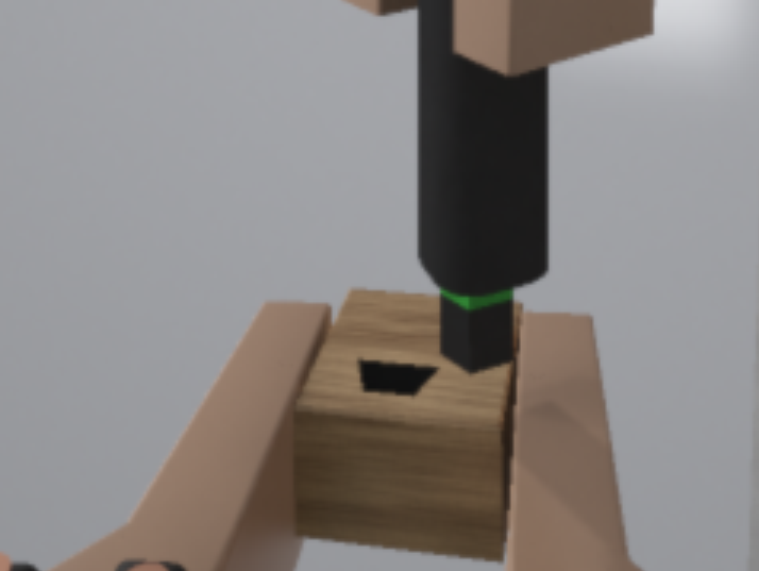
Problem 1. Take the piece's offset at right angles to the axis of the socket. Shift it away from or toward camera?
Away
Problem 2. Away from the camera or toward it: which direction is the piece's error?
Toward the camera.
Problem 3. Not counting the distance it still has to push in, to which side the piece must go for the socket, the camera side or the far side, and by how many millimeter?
To the far side, 3.8 mm.
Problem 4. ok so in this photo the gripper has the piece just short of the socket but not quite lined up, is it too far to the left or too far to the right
too far to the right
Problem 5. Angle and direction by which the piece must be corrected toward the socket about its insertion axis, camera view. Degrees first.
33° clockwise
